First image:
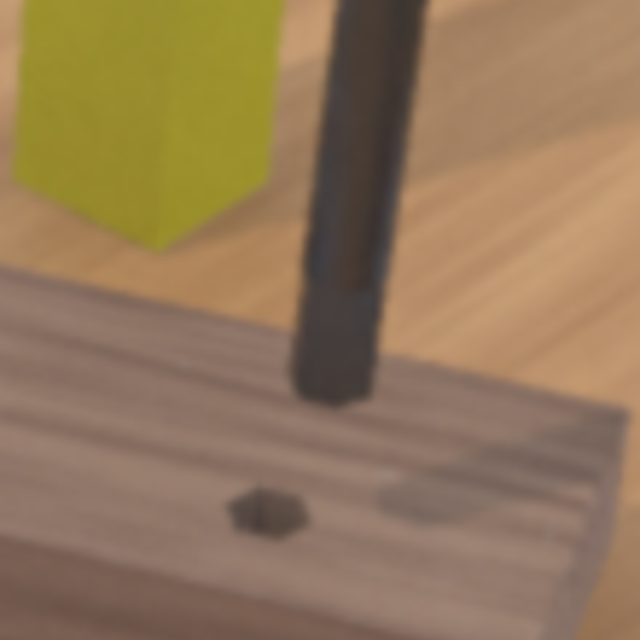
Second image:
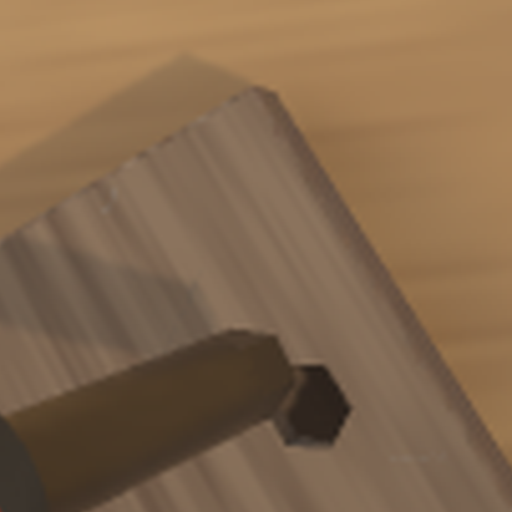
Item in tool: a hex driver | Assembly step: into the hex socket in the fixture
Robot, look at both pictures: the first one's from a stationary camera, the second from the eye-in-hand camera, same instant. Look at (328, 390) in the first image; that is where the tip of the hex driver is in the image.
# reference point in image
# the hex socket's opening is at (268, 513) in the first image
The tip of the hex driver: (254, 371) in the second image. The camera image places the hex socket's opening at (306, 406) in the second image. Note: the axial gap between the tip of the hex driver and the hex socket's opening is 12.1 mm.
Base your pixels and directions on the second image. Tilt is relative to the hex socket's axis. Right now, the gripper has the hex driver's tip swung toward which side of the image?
Right

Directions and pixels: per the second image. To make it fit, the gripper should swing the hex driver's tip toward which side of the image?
Left

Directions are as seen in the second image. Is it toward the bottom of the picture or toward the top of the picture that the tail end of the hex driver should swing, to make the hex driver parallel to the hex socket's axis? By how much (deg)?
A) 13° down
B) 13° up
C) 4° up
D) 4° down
C

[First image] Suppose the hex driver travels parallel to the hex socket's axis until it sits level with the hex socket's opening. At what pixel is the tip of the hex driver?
(315, 523)

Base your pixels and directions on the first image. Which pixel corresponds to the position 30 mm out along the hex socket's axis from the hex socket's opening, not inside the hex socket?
(300, 177)

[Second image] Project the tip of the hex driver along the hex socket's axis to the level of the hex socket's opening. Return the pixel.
(278, 363)

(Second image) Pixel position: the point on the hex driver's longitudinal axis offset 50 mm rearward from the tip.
(22, 474)

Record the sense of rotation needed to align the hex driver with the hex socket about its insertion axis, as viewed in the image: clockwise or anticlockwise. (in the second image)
anticlockwise

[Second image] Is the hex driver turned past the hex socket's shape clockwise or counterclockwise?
clockwise

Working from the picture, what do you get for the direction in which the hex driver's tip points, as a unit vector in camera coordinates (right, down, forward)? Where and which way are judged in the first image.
[-0.07, 0.89, 0.44]

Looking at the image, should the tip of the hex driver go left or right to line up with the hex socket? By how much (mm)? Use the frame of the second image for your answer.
Right, 1.9 mm

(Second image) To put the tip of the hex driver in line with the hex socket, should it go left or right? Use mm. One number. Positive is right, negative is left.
+1.9

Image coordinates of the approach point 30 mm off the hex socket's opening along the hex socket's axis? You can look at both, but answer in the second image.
(245, 433)

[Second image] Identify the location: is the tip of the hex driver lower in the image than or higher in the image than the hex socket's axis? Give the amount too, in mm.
Higher, 3.0 mm

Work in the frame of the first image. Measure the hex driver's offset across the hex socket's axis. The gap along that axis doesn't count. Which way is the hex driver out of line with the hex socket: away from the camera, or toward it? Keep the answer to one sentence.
It is out of line toward the camera.
